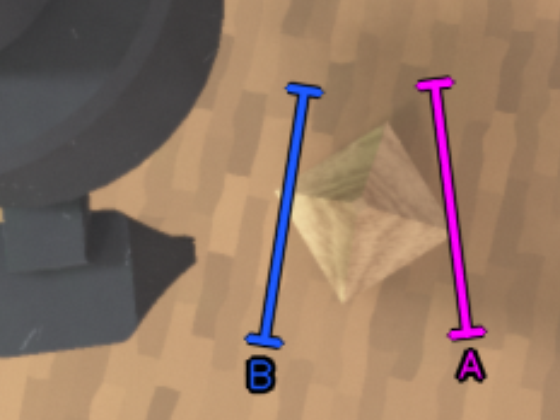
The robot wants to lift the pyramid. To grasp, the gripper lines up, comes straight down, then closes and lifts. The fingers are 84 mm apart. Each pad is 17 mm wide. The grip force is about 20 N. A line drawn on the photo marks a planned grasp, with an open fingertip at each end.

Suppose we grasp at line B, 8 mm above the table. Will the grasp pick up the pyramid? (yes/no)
no
